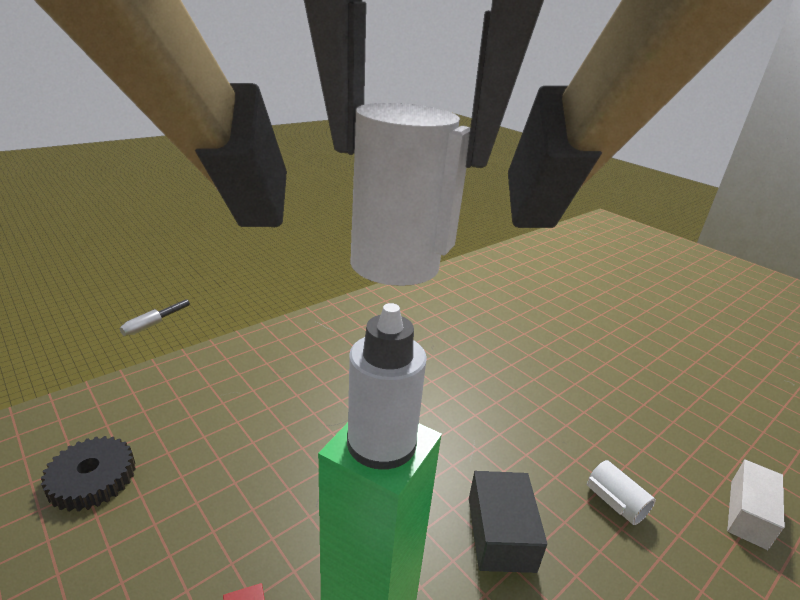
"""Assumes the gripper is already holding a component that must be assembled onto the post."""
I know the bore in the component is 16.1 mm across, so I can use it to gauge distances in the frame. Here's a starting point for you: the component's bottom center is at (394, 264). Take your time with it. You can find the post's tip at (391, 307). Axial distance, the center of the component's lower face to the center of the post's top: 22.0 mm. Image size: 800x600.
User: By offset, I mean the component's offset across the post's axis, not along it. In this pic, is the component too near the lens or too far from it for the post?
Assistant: Too near

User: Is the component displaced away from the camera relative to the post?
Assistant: No

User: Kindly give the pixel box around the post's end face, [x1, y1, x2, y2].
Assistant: [383, 303, 399, 311]

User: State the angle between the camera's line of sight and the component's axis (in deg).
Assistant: 63 deg

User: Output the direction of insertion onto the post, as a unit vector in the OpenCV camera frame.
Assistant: [-0.07, 0.86, 0.51]

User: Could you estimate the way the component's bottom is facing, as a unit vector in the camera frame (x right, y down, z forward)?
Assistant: [-0.08, 0.85, 0.51]

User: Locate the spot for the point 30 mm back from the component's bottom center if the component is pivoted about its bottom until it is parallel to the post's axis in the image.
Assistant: (404, 124)

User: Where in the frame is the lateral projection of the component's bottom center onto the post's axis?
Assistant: (396, 232)

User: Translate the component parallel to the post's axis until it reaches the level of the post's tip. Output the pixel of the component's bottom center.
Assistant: (389, 345)
